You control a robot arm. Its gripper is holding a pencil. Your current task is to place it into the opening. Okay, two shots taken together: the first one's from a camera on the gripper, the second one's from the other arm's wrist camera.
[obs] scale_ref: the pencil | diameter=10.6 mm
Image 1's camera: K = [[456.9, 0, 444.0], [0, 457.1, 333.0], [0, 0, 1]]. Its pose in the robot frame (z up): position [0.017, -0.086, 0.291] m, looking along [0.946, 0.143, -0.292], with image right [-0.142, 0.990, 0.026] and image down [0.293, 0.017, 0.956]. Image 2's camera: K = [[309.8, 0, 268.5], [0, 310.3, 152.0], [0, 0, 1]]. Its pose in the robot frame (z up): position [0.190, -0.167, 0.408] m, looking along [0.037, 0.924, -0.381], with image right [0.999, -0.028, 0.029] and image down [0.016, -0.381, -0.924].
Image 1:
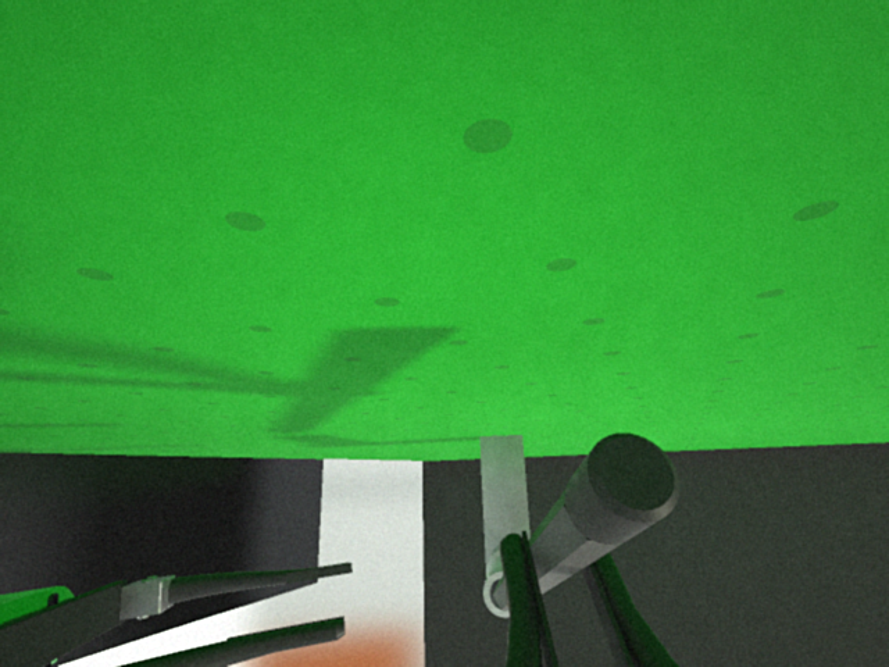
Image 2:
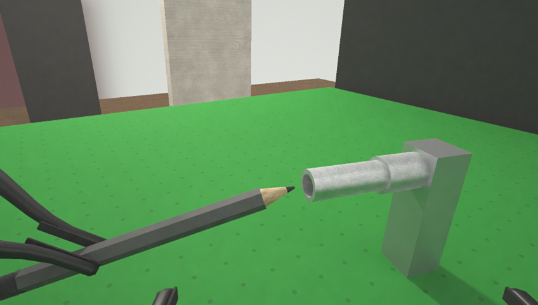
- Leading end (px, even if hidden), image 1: (503, 599)
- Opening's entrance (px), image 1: (503, 594)
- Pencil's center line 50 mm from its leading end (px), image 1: (521, 582)
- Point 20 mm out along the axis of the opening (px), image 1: (501, 608)
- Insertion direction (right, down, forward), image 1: [0.16, 0.28, 0.94]
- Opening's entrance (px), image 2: (307, 185)
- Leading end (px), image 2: (294, 187)
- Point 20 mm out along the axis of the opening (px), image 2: (268, 191)
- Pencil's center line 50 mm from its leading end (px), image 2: (194, 221)
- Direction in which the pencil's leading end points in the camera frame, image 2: [0.95, -0.32, 0.03]
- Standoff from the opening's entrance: 6.9 mm
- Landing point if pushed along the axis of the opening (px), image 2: (307, 185)
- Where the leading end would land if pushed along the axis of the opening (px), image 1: (503, 594)
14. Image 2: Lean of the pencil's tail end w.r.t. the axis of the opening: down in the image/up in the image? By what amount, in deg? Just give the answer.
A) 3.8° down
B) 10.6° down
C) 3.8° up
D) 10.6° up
B
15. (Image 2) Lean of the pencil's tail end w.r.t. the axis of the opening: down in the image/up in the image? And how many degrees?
Down, 10.6°
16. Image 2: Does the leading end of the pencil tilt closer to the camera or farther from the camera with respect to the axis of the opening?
Closer
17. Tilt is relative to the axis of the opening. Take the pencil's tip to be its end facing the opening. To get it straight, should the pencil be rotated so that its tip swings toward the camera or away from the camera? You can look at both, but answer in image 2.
Away from the camera
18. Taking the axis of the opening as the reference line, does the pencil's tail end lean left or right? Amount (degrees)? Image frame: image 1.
Right, 8.9°
